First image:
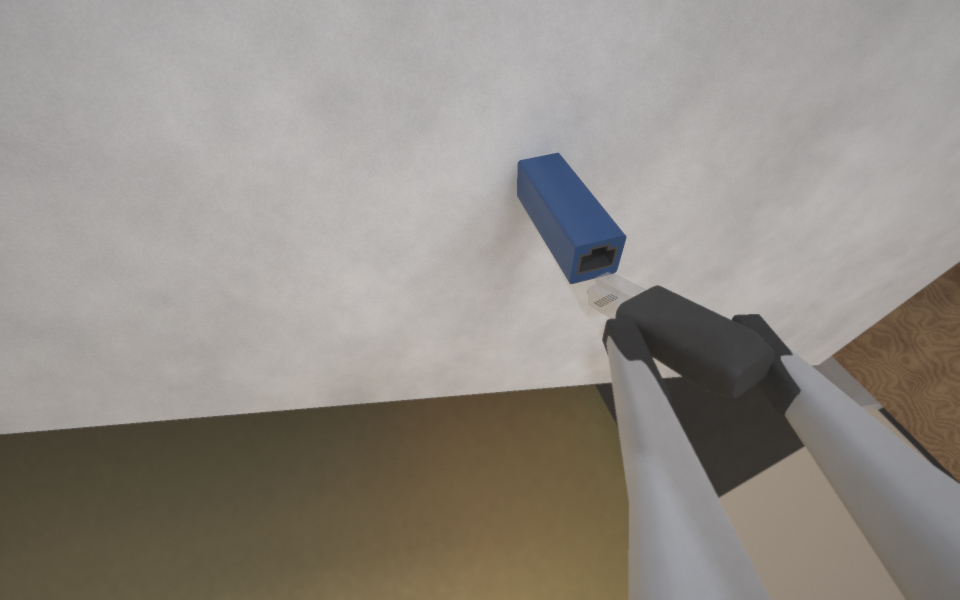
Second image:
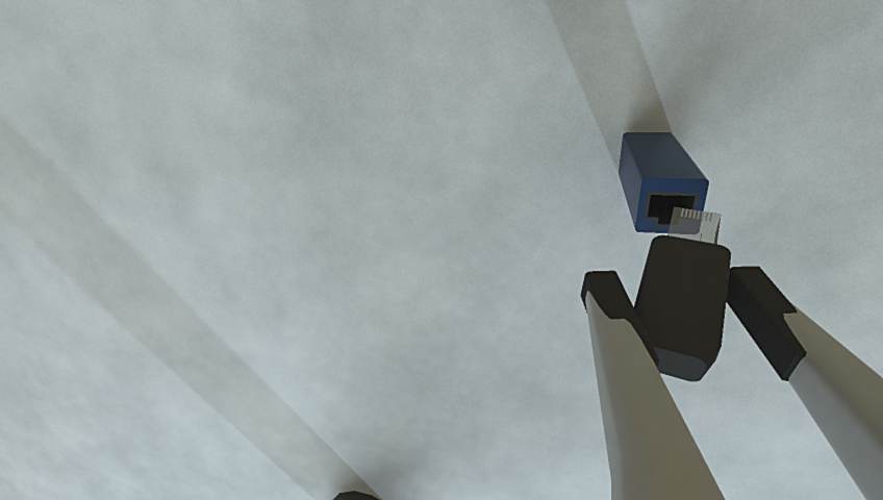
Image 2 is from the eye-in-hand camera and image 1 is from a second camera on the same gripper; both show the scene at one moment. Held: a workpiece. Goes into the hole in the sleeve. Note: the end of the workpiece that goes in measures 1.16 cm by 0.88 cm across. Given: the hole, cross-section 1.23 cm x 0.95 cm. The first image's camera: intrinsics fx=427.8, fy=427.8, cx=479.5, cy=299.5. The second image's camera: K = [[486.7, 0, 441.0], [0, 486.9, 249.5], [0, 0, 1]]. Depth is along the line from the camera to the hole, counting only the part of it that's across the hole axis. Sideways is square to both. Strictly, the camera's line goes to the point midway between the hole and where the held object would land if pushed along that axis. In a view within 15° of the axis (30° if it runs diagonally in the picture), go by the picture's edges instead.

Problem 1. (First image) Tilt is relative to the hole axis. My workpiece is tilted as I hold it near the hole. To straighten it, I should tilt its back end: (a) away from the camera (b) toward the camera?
a

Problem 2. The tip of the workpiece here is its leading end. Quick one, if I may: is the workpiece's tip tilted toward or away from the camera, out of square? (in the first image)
Away

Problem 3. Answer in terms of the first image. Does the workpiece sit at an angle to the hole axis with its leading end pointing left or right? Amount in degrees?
left, 21.4 deg

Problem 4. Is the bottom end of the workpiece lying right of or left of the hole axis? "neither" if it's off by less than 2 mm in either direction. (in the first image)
left
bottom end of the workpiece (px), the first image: (601, 289)
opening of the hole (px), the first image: (597, 260)
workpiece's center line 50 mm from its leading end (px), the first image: (753, 374)
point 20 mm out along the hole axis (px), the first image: (626, 303)
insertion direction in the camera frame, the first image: [-0.28, -0.72, 0.64]
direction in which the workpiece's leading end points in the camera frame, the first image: [-0.50, -0.42, 0.76]
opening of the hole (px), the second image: (670, 206)
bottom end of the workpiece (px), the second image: (694, 219)
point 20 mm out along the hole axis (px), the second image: (685, 235)
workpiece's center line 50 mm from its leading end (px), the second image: (667, 362)
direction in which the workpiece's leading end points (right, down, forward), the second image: [0.44, -0.66, 0.62]
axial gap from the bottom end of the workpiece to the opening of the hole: 11.4 mm
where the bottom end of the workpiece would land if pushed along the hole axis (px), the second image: (686, 203)
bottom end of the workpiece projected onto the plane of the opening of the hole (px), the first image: (585, 265)
